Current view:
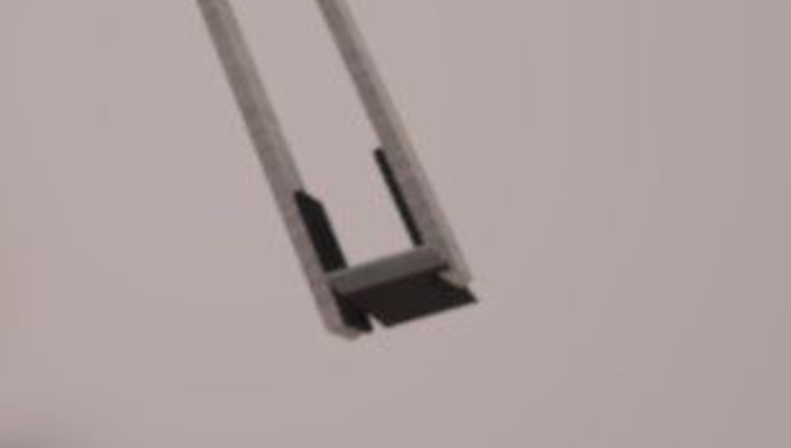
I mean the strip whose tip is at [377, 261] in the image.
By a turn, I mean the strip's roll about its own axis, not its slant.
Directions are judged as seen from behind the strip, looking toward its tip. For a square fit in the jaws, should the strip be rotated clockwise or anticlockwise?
clockwise

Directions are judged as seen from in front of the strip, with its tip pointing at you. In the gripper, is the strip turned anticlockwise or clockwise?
clockwise

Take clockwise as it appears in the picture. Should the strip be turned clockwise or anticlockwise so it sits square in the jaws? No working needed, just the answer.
anticlockwise
